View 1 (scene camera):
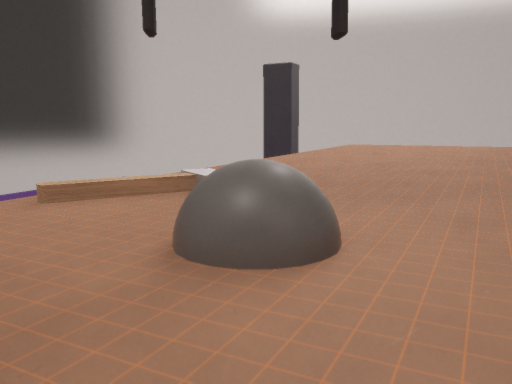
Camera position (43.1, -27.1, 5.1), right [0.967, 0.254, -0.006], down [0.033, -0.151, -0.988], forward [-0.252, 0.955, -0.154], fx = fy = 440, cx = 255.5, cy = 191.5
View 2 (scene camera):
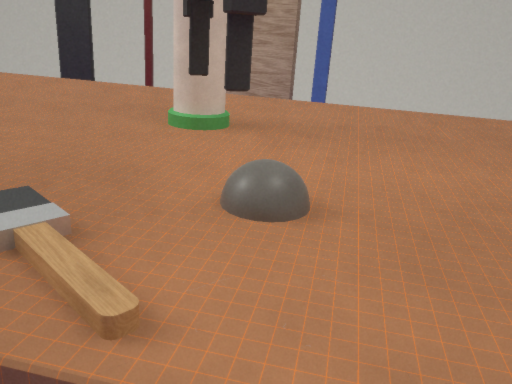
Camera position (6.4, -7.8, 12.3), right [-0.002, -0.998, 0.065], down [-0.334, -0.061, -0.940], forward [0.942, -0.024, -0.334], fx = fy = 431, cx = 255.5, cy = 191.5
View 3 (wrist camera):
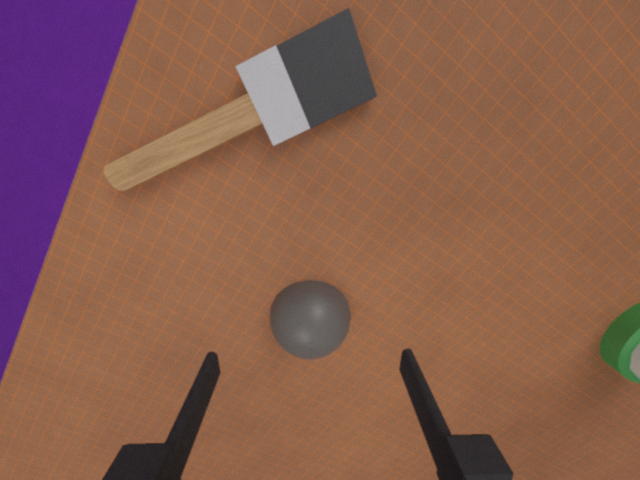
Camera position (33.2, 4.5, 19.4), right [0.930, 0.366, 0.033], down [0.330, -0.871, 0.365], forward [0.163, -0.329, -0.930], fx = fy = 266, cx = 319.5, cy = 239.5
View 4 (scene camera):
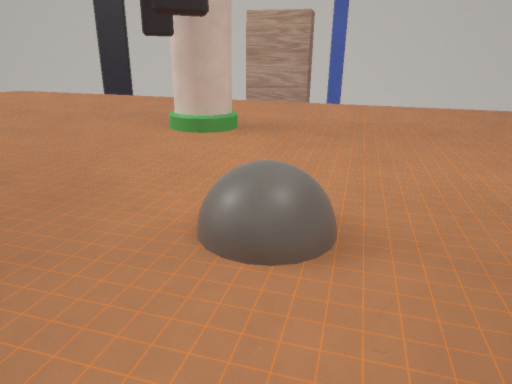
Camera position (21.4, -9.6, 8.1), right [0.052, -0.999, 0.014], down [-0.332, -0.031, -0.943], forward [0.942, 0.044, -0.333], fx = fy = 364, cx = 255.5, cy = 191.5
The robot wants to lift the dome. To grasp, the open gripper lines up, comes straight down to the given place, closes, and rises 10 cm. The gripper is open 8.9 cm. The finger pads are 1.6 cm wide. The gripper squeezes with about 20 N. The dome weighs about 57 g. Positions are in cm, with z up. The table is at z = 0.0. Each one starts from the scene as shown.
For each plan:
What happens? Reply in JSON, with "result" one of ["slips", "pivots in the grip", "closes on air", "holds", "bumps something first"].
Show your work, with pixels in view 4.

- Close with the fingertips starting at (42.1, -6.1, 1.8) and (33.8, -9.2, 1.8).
Open fingertips: (213, 174) and (261, 239)
Their height above the table: 1.8 cm
Way in: clear.
The fingers overlap it by 1.6 cm from their tips.
They meet a corner or a slope.
That's too steep for friction to hold.
Answer: {"result": "slips"}

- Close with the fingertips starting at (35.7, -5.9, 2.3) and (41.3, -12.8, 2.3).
Open fingertips: (185, 206) and (328, 173)
Their height above the table: 2.3 cm
Way in: clear.
The fingers overlap it by 1.3 cm from their tips.
They meet a corner or a slope.
That's too steep for friction to hold.
Answer: {"result": "slips"}

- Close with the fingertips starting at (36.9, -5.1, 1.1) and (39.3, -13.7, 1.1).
Open fingertips: (176, 219) and (349, 206)
Their height above the table: 1.1 cm
Way in: clear.
The fingers overlap it by 2.5 cm from their tips.
Width at the pads: 6.5 cm
Once gripped, the pads press on it about 20° from head-on.
Weight: about 57 g
Center of mass: (267, 205), 0.4 cm horizontally from the middle of where it's gripped
The pads can hold that.
Answer: {"result": "holds"}
